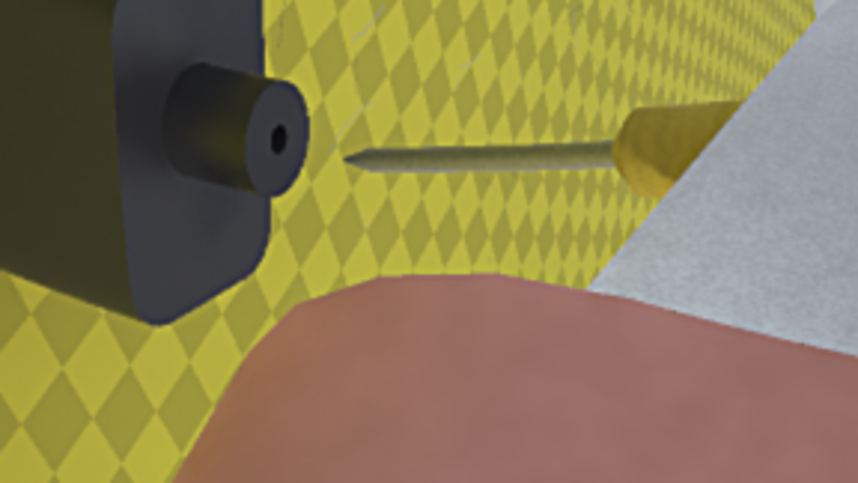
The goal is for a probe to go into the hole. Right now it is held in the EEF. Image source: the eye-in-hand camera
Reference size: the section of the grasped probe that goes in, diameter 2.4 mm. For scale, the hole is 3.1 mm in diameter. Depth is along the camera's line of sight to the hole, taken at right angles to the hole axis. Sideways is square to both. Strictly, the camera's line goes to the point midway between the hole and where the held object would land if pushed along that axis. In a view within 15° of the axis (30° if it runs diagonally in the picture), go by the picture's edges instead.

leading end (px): (343, 159)
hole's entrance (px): (278, 139)
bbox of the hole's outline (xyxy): [270, 124, 287, 154]
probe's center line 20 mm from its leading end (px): (509, 158)
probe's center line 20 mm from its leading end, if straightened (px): (534, 195)
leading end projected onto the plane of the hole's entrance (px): (276, 145)
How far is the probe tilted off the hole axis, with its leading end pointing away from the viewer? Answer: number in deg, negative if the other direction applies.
+15
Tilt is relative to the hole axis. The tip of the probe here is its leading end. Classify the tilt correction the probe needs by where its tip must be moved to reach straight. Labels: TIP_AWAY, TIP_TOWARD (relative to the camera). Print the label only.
TIP_TOWARD
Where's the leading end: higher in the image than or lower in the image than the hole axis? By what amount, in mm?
0.6 mm lower
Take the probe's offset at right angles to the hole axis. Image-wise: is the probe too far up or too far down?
Too far down
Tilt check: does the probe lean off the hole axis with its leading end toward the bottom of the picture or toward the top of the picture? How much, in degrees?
8° down
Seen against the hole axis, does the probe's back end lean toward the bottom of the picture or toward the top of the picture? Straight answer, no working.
up
